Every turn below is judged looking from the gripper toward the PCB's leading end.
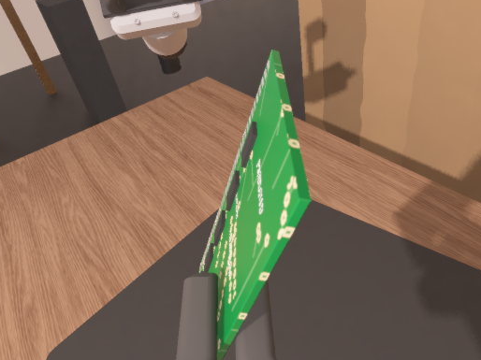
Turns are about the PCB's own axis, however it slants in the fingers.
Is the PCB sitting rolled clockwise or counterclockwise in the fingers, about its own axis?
Clockwise
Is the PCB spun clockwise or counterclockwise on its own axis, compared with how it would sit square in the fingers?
Clockwise
